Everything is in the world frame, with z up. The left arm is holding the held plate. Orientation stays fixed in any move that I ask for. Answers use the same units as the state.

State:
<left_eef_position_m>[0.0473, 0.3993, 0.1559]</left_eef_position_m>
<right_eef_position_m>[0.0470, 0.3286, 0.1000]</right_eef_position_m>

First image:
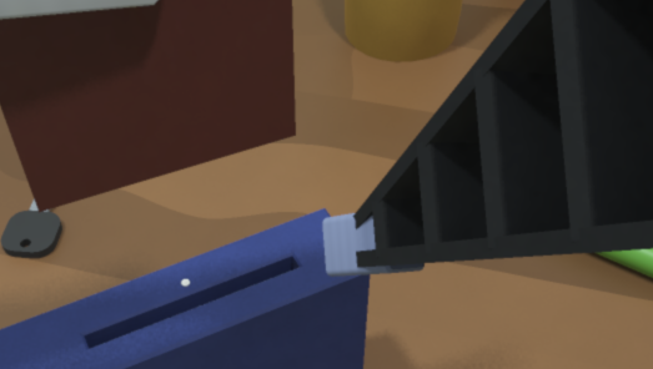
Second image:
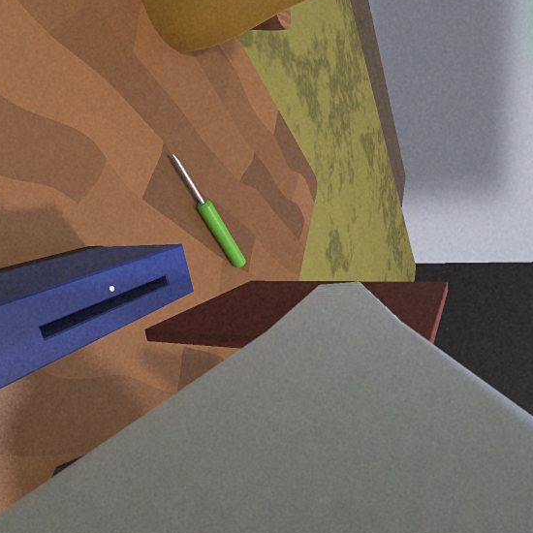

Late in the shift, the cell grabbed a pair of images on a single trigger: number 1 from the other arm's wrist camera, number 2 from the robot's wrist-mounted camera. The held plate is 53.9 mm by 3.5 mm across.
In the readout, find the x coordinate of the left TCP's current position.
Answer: 0.0473
